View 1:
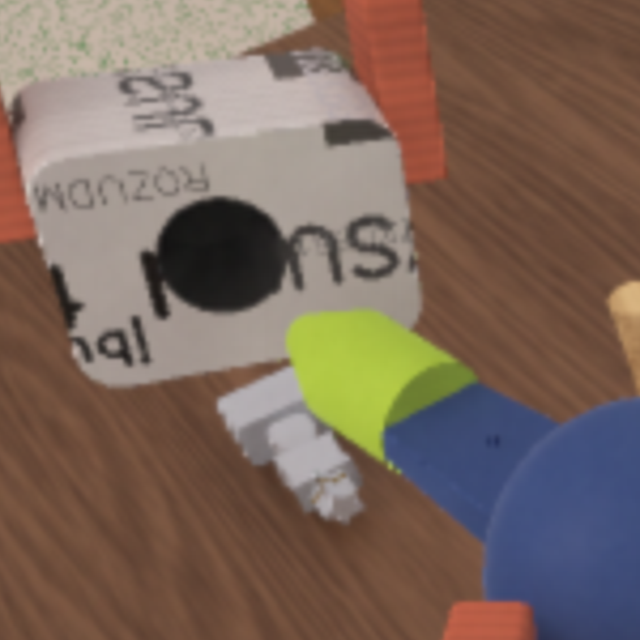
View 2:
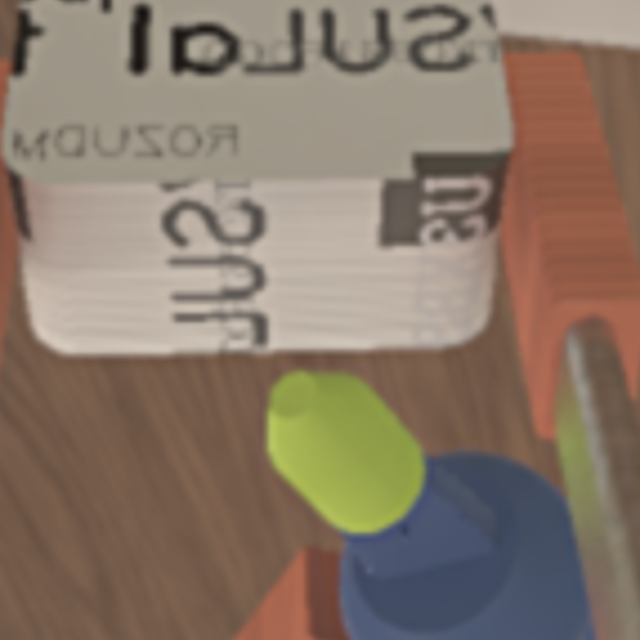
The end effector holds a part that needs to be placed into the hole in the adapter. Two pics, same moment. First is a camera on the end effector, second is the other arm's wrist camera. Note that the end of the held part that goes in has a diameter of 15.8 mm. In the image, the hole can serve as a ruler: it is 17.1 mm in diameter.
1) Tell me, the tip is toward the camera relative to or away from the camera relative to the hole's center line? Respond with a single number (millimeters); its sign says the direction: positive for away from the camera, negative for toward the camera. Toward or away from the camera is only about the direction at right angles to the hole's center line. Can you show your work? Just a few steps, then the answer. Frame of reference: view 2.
View 2: tip at (292, 395), hole at (240, 228)
View 1: tip at (306, 335), hole at (222, 256)
Let g be the gap along the axis, d the offset away from view 2's camera, and s the offset to the right in view 2
s ≈ 6.0 mm
In view 2 it looks 21.0 mm out along the axis: 0.65 g - 0.76 d + 0.02 s = 21.0
In view 1 it looks 12.2 mm out along the axis: 0.45 g + 0.88 d + 0.11 s = 12.2
Solving: g = 29.7 mm, d = -2.1 mm
So: -2.1

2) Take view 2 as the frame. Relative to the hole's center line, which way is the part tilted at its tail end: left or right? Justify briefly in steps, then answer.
Tip at (292, 395)
50 mm back along its center line: (437, 549)
If it were straight, that would be at (291, 594)
The difference has a component of 145.8 px right
At about 6.83 px/mm, that's 145.8 / 6.83 = 21.3 mm
Its tail end leans asin(21.3 / 50) = 25° that way, so its tip points left
So: right

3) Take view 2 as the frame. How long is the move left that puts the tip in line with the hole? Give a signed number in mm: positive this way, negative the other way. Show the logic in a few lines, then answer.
Tip at (292, 395), hole at (240, 228)
Gap along the axis ≈ 29.6 mm
Pushed straight in, it lands at (294, 242)
Its miss has a component of 53.0 px right
Scale that way ≈ 8.9 px/mm
Offset = 53.0 / 8.9 = 6.0 mm
So: +6.0

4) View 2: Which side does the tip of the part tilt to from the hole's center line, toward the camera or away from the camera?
toward

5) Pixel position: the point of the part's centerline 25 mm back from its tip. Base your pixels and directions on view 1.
(434, 421)

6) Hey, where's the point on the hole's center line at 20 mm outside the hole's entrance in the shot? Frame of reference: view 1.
(249, 323)

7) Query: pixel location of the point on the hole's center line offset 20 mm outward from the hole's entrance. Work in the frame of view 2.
(243, 335)

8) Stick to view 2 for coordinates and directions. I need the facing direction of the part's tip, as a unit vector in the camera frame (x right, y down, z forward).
[-0.39, -0.57, -0.72]

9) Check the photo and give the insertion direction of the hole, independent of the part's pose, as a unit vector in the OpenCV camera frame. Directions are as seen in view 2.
[0.03, -0.70, -0.72]

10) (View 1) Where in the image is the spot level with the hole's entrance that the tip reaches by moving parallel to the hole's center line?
(263, 236)

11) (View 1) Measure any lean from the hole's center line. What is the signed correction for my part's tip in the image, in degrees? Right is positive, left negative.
24°

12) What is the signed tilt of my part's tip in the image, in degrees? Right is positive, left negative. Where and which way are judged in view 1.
-24°

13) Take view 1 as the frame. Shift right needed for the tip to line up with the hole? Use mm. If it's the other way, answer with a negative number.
-6.2

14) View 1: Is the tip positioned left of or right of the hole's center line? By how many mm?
6.2 mm right
